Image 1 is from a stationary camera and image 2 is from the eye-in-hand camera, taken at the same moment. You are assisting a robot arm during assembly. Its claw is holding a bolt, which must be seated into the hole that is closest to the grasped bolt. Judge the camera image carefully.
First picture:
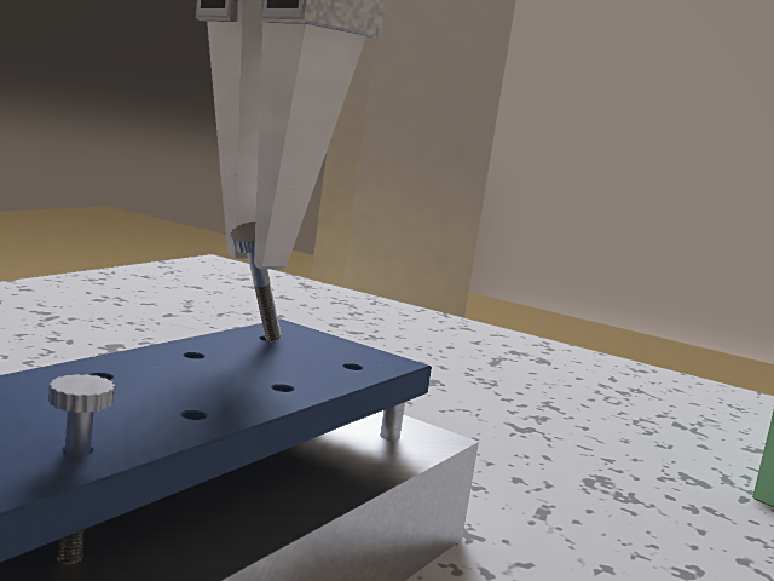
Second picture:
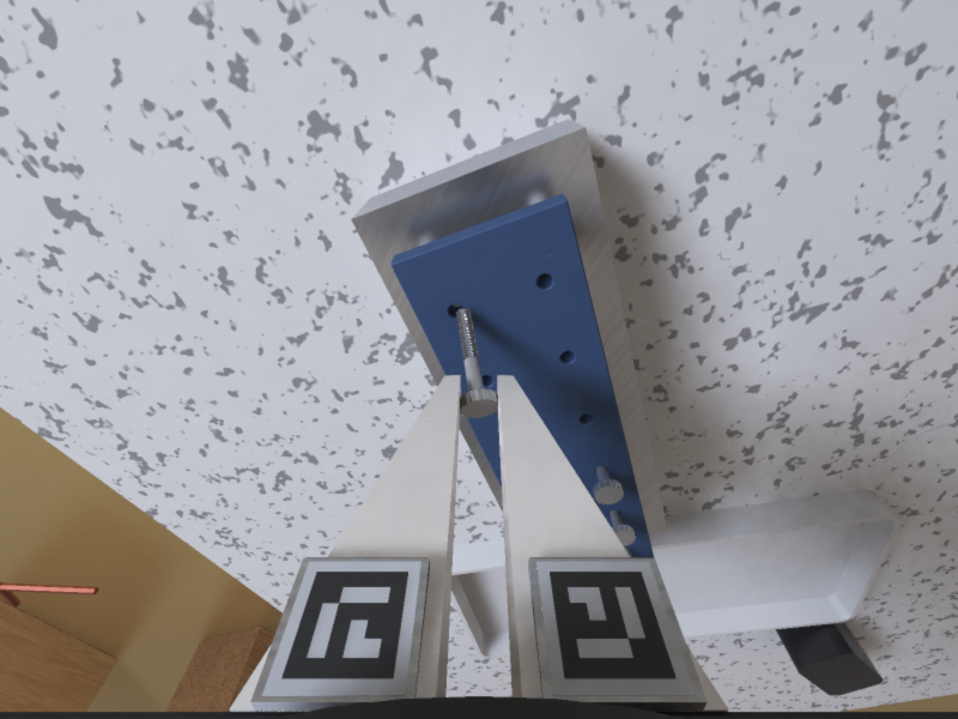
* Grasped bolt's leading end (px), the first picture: (273, 337)
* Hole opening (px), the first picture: (268, 338)
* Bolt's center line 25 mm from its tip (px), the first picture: (254, 248)
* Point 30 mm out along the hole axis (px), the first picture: (282, 217)
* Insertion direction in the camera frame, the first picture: [-0.14, 0.97, 0.20]
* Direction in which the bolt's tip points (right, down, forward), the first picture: [0.10, 0.83, 0.55]
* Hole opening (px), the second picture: (456, 311)
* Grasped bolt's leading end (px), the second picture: (463, 312)
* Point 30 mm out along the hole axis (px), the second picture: (450, 373)
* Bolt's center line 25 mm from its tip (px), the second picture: (476, 392)
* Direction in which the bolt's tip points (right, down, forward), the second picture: [-0.15, -0.83, 0.54]
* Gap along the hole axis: 0.9 mm
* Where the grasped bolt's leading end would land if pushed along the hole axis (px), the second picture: (463, 311)
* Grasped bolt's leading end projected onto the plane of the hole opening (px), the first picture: (273, 341)
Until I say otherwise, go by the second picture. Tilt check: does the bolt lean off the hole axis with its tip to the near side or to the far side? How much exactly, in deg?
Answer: Near side, 23 degrees
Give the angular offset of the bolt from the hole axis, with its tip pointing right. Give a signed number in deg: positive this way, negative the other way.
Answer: -11
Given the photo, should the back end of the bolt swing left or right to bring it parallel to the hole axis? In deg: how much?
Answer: Left, 11 degrees
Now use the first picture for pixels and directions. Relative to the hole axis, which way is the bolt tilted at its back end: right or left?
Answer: Left
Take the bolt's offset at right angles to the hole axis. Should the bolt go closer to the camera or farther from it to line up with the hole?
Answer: Farther
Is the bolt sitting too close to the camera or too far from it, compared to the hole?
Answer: Too close
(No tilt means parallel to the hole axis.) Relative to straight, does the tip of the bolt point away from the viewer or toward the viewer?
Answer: away
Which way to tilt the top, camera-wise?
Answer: Away from the camera.
